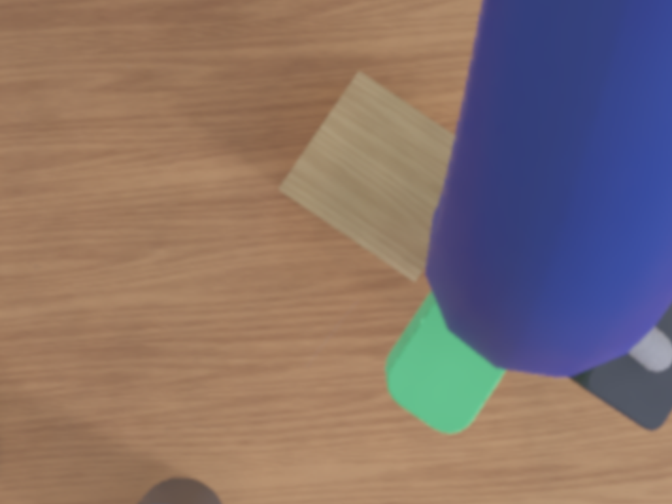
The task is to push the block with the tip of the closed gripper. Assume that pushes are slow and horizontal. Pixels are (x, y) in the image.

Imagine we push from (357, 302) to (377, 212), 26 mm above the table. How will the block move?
It slides along with almost no turn.
